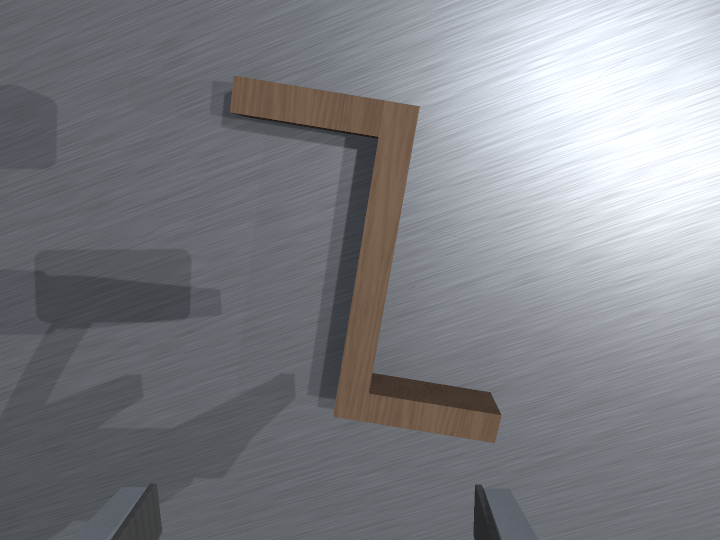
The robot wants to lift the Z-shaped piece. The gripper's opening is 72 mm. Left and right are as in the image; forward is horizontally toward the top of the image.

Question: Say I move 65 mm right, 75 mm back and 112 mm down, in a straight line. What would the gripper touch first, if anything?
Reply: Nothing
